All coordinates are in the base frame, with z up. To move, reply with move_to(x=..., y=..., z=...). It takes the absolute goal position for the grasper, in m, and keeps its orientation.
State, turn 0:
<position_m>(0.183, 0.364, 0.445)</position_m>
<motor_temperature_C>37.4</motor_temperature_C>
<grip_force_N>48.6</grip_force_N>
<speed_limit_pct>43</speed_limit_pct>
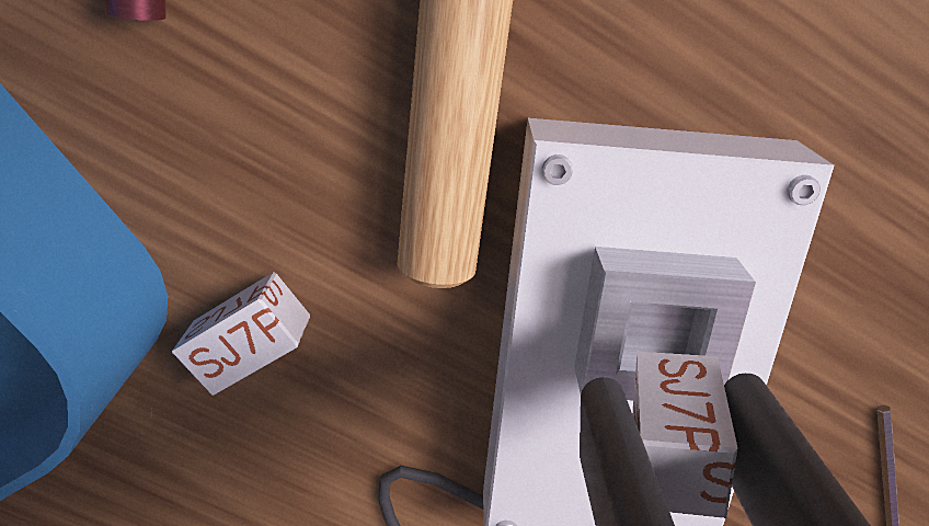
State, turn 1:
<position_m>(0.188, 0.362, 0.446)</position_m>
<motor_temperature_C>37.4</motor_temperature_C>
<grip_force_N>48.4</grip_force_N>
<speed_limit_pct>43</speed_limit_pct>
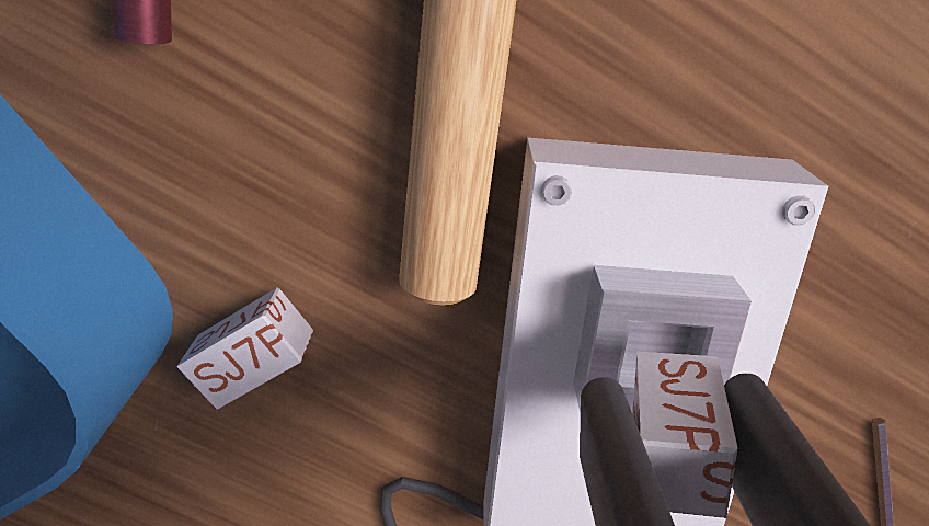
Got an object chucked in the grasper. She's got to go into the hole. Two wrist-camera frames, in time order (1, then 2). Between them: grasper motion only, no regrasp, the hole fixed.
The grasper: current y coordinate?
0.362 m
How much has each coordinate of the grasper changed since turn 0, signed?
(0.005, -0.002, 0.001)
